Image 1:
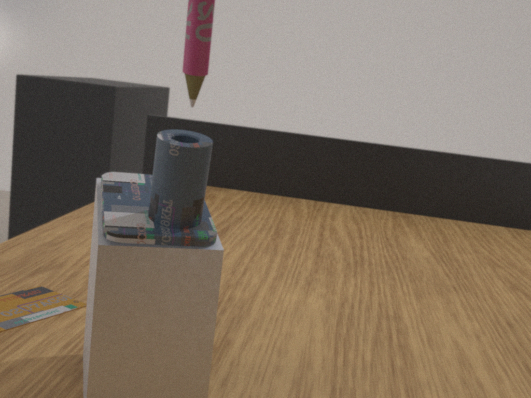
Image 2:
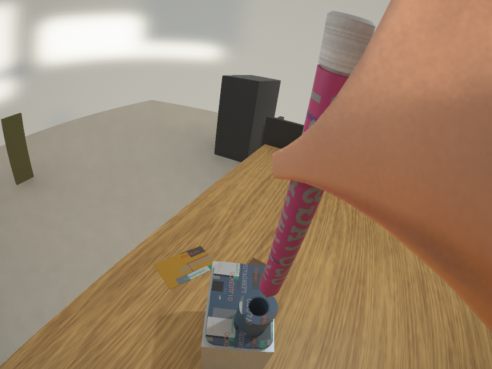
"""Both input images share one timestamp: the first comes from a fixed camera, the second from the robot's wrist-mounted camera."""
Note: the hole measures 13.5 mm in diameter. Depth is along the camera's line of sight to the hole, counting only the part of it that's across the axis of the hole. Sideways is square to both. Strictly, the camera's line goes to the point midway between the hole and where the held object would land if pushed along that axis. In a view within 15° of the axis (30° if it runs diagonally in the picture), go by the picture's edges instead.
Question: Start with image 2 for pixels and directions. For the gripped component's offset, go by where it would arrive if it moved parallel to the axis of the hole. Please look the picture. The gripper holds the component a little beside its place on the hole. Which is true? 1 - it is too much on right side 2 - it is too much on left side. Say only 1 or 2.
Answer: 1
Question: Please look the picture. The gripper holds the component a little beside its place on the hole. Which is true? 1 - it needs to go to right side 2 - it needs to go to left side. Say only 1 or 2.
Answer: 2
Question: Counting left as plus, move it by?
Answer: 1 mm
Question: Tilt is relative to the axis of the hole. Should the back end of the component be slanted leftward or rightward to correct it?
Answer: It should be slanted rightward.
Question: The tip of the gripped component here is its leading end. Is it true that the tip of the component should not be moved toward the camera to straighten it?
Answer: No
